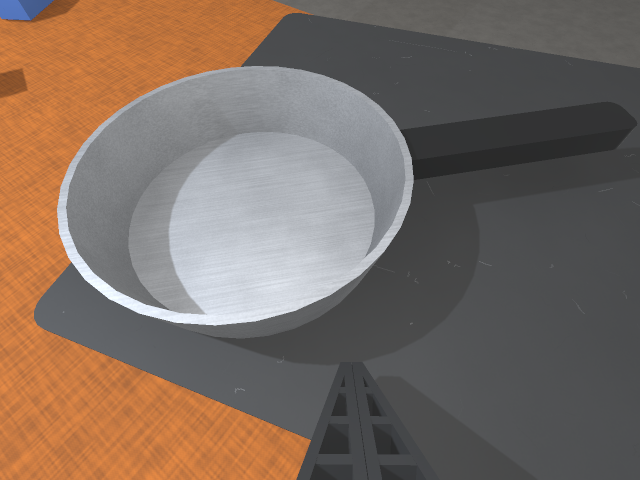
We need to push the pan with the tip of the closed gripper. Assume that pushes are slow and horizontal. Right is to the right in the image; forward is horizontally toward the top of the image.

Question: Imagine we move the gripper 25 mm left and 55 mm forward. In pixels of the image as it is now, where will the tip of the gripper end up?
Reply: (292, 251)

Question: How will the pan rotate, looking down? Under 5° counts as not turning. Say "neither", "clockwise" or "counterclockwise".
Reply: neither
